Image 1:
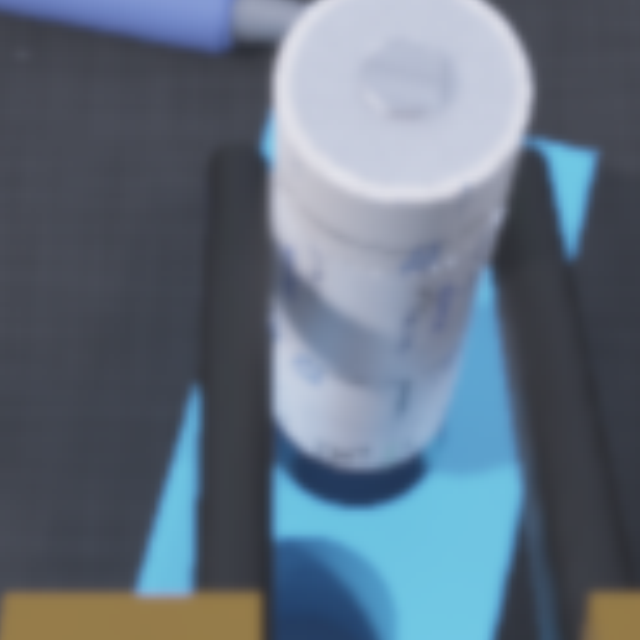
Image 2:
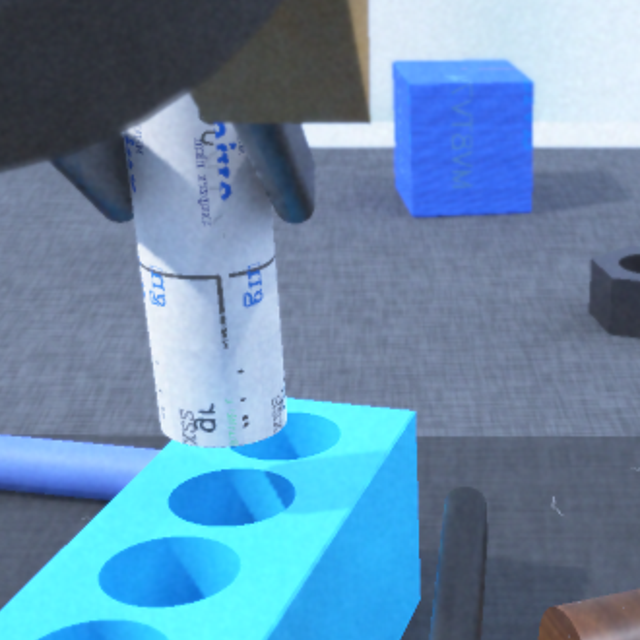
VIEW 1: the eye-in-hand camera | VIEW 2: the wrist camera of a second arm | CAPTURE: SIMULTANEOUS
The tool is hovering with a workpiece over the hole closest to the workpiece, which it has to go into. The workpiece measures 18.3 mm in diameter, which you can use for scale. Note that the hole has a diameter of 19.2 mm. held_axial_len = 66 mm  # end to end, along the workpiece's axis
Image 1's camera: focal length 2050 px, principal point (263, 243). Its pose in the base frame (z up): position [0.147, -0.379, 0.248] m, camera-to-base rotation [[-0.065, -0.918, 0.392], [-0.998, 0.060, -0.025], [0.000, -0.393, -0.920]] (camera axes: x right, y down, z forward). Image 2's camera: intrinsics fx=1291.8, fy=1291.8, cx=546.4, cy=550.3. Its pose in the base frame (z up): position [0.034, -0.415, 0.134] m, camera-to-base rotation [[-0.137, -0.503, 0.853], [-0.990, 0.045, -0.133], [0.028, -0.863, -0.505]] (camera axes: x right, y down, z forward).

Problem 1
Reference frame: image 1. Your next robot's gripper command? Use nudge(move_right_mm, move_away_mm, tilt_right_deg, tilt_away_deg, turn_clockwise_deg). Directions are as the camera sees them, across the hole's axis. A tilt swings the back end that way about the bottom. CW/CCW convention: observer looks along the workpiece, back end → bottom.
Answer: nudge(0.0, -0.3, 0, 0, 0)
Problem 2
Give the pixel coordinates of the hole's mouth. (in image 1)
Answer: (355, 422)
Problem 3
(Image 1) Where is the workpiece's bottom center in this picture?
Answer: (360, 382)
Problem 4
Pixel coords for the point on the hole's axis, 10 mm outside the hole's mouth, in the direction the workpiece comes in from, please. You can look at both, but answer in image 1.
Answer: (359, 392)
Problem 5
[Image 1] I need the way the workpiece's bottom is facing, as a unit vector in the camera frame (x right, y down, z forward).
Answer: [0.00, 0.39, 0.92]
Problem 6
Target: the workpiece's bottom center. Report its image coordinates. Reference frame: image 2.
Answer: (224, 423)
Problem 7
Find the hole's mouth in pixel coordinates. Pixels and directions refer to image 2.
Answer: (232, 496)
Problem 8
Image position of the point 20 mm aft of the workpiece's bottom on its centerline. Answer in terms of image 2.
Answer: (211, 293)
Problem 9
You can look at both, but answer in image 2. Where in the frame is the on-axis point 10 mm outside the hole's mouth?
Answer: (226, 437)
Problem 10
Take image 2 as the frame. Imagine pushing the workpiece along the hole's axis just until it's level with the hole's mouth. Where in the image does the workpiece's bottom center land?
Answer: (232, 495)
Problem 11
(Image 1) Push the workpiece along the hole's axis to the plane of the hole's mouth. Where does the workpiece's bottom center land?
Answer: (355, 420)
